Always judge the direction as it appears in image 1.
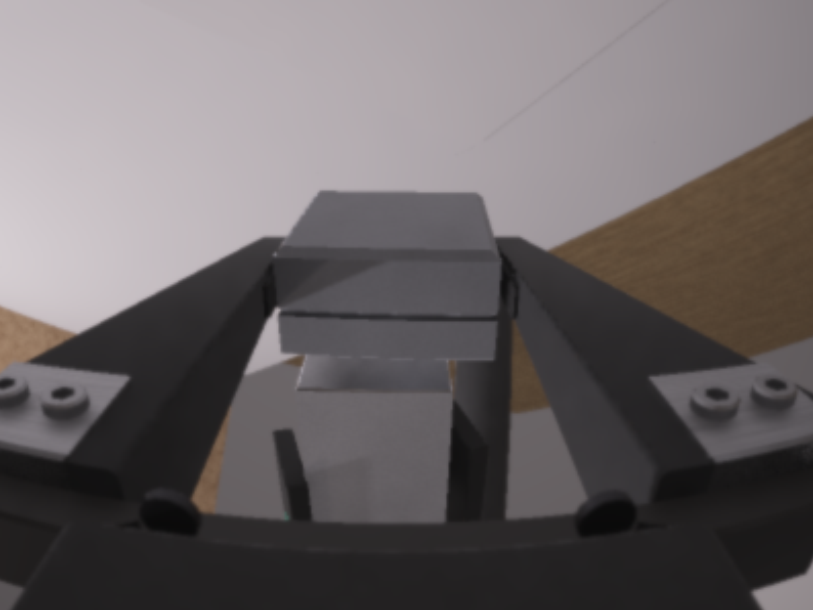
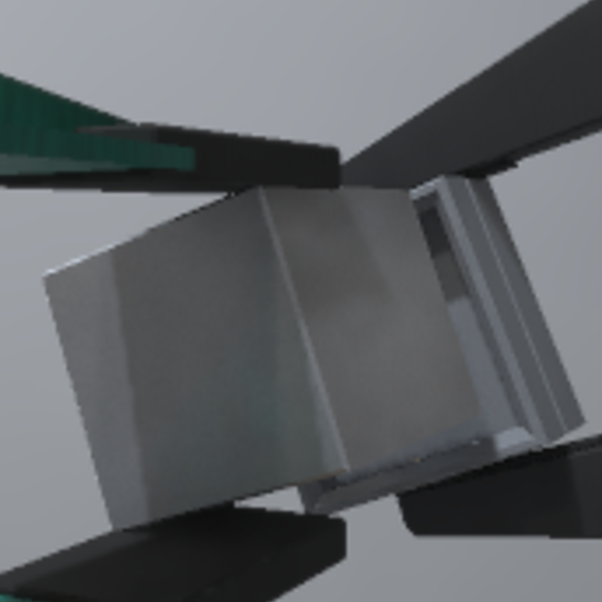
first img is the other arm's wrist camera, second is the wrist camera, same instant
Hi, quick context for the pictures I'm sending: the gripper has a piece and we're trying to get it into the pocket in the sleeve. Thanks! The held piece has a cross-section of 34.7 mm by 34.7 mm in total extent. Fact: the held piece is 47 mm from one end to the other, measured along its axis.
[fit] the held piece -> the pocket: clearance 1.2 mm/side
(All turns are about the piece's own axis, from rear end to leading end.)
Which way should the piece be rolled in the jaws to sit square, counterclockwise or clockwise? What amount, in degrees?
18 degrees counterclockwise
